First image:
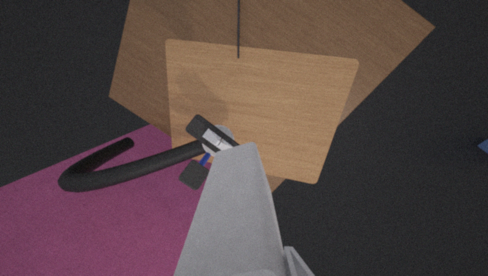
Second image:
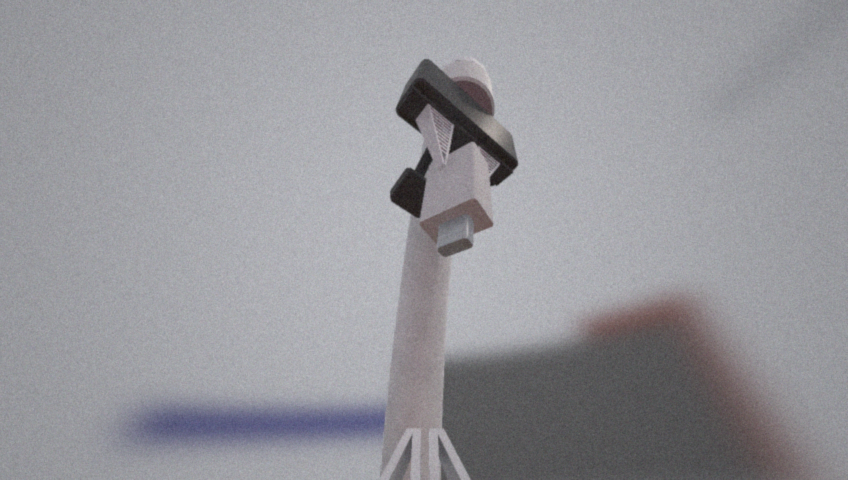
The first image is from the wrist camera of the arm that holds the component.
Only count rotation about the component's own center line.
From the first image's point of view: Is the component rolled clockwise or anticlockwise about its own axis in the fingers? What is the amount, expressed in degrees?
anticlockwise, 17.6°

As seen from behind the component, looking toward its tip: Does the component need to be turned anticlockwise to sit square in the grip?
no

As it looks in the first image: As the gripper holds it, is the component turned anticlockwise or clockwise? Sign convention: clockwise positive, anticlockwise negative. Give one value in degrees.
-17.6

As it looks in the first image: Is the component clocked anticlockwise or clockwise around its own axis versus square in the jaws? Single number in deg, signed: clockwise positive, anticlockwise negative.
-17.6
